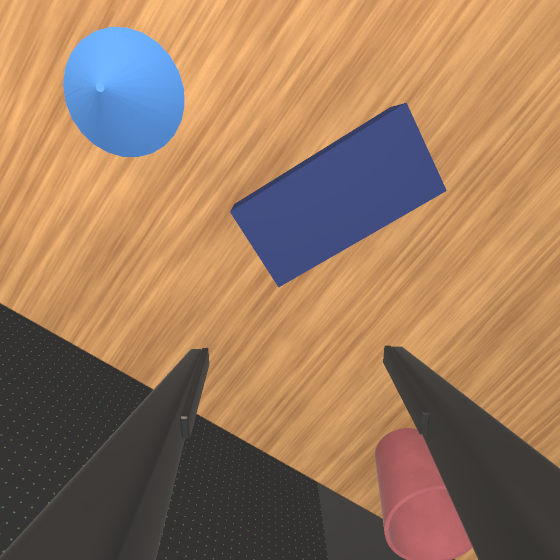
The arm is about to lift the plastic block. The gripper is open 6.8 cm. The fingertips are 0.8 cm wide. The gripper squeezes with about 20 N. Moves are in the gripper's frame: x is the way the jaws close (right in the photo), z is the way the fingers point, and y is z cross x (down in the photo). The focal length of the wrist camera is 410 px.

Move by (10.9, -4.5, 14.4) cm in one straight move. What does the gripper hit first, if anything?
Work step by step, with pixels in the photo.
Path of the gripper's tip: (296, 354) to (440, 192)
Height above the table: 16.1 cm to 1.8 cm
After 16.3 cm, a finger hits the plastic block at (375, 209).
Answer: The plastic block

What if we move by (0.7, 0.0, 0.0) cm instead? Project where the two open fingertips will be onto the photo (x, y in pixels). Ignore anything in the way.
(228, 355) and (402, 353)

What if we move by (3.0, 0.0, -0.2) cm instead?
(287, 357) and (462, 354)

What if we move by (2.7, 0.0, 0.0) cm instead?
(278, 355) and (451, 353)

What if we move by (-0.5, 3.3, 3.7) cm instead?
(213, 377) and (349, 375)

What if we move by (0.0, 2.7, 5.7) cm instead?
(226, 348) and (351, 346)

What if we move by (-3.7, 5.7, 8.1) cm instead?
(171, 373) and (282, 372)

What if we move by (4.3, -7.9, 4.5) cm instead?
(312, 141) and (468, 141)

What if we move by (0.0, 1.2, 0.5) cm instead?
(212, 375) and (377, 373)
